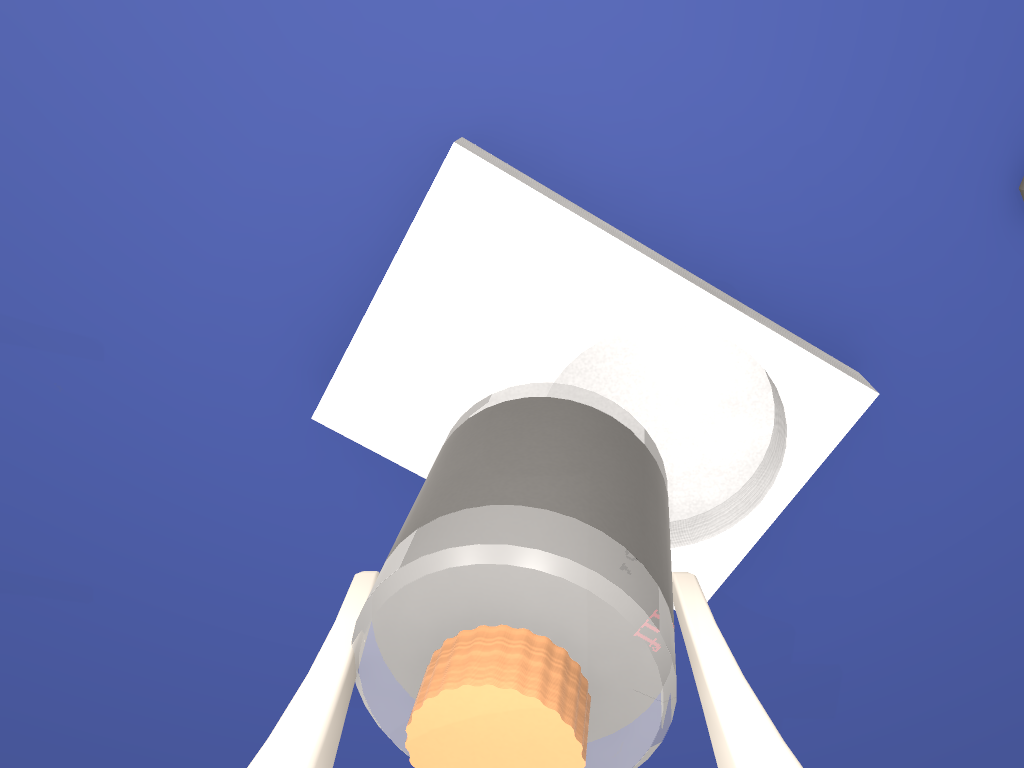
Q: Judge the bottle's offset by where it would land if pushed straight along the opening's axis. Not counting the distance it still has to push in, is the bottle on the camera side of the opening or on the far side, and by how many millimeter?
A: On the far side, 1.2 mm.

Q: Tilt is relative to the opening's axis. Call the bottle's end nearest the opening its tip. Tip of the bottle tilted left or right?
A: Right

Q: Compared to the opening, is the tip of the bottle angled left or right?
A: Right.

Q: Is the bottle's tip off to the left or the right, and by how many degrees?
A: The right, 5°

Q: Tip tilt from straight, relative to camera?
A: 2° toward the camera.

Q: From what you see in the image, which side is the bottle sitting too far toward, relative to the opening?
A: The left
